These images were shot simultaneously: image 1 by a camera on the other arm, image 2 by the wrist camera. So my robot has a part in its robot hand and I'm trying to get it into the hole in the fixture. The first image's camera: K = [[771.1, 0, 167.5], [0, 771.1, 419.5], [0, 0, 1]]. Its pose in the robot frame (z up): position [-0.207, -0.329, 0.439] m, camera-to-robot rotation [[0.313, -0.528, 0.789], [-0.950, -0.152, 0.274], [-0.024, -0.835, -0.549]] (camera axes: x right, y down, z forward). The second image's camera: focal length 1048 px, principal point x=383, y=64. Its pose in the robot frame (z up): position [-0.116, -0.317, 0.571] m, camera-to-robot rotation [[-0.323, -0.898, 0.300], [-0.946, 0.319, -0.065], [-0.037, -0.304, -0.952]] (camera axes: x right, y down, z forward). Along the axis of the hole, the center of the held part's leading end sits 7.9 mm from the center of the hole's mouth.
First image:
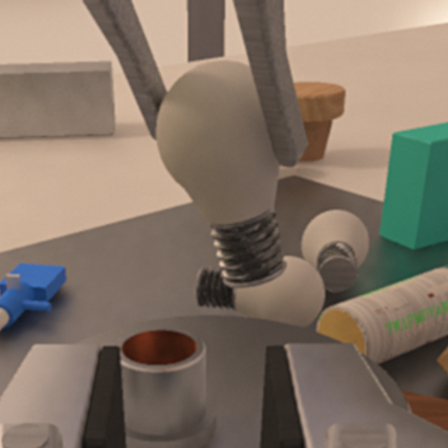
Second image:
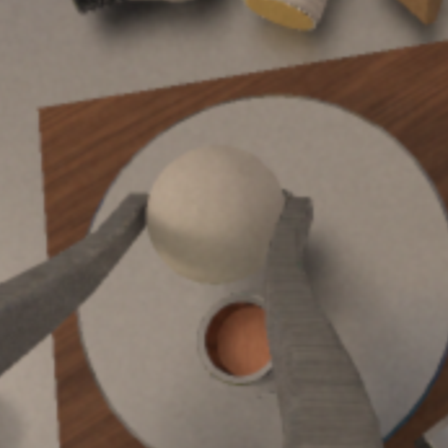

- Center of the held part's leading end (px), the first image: x=255, y=274
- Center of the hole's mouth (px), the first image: x=159, y=347
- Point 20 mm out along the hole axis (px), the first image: x=155, y=235
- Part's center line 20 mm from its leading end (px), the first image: x=229, y=165
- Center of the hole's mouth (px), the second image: x=240, y=338
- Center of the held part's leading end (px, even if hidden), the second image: x=275, y=220
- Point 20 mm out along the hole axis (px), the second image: x=220, y=331
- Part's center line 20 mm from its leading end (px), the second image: x=230, y=215
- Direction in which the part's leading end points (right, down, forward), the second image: [0.26, 0.18, 0.95]
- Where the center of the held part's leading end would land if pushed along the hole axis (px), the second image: x=280, y=227
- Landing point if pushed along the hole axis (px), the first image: x=253, y=314
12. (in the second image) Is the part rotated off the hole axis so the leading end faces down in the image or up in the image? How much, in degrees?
7° up
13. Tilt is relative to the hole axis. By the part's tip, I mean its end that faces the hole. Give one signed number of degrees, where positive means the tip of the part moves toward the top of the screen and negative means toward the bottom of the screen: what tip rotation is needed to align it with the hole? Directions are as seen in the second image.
-7
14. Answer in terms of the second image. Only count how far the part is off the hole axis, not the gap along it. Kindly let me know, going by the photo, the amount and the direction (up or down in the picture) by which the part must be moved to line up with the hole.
Down, 20 mm
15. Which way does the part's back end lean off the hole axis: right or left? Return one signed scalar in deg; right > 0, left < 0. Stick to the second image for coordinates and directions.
-13
